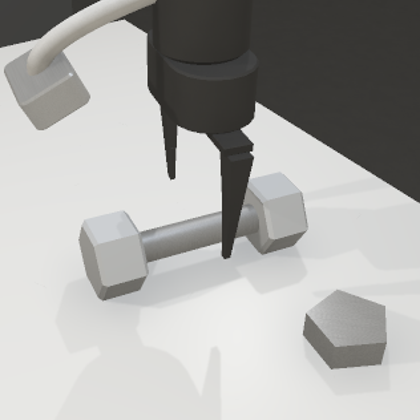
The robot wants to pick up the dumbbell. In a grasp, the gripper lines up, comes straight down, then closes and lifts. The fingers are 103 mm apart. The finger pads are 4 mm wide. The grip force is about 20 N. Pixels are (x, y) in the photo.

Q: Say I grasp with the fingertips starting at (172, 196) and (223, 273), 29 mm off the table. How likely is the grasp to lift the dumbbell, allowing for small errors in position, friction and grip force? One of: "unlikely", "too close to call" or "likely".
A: too close to call
